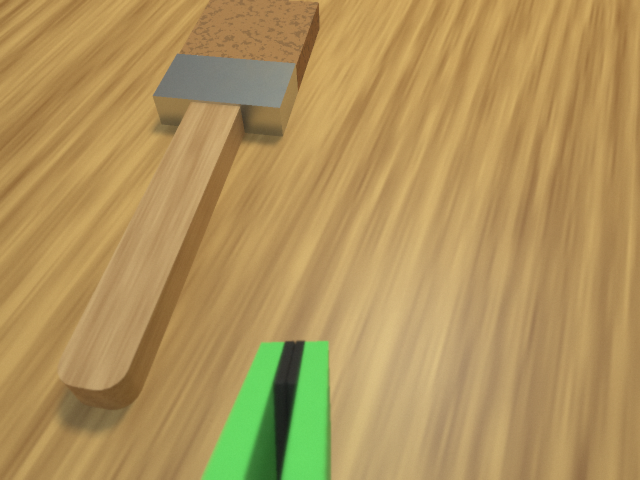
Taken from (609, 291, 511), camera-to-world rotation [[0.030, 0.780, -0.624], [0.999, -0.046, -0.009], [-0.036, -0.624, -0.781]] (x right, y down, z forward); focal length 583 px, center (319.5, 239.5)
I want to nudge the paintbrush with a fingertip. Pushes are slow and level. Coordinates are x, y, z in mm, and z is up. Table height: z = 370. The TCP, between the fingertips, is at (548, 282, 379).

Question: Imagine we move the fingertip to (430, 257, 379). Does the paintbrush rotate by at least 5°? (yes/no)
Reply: no

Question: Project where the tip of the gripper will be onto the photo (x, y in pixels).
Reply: (226, 88)

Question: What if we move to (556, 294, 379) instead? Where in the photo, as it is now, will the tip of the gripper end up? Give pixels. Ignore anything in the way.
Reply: (347, 416)

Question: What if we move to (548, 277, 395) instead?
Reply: (270, 355)

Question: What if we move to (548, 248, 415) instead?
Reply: (108, 313)
